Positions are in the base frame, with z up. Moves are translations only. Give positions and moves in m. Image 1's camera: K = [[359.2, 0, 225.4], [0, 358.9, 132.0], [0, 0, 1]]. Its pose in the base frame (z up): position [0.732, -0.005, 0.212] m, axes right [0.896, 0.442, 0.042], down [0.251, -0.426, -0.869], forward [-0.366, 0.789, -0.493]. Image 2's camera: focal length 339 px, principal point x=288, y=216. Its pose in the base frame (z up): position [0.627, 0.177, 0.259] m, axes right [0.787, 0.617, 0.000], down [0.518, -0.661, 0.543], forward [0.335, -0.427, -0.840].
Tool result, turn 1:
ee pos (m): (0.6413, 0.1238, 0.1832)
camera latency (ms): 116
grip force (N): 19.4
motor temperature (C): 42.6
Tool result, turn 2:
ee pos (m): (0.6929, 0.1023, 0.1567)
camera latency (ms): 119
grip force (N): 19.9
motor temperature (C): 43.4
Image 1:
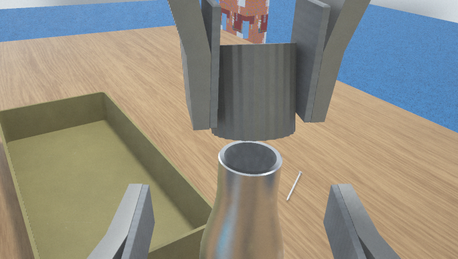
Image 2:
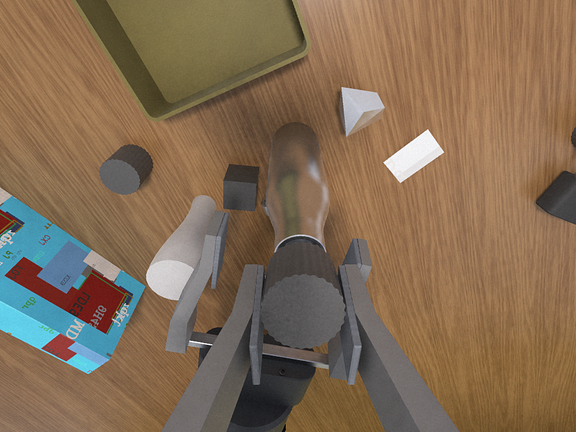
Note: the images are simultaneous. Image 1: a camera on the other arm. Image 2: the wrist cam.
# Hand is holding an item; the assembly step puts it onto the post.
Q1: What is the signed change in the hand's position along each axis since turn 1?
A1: (0.0516, -0.0215, -0.0265)
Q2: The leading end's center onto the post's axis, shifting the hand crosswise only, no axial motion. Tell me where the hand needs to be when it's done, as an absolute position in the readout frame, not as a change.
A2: (0.6927, 0.1026, 0.1567)
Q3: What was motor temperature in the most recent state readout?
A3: 43.4 C
